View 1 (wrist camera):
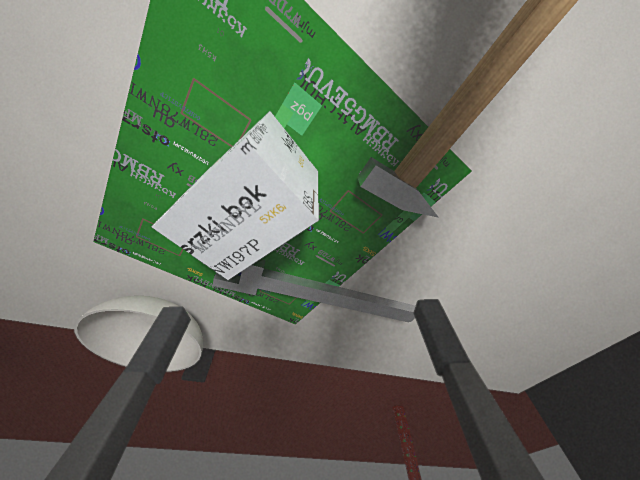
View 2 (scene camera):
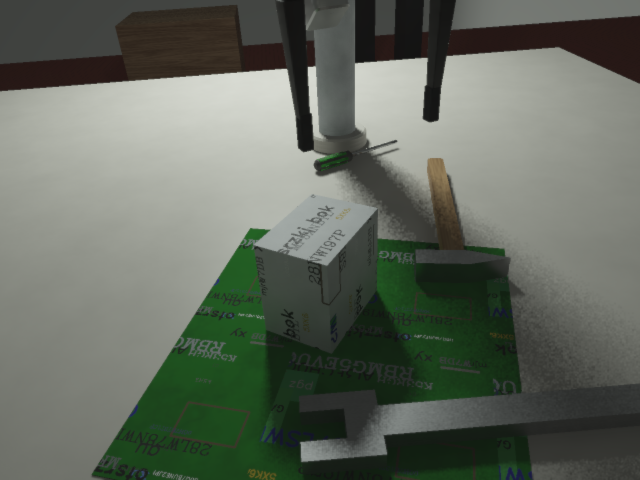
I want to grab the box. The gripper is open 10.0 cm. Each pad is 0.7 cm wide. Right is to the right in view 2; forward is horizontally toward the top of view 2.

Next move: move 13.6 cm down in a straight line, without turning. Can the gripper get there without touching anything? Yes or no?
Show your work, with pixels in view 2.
Path of the gripper's tip: (371, 133) to (370, 275)
Height above the table: 15.7 cm to 2.2 cm
After 7.0 cm, a finger hits the box at (313, 226).
Answer: No
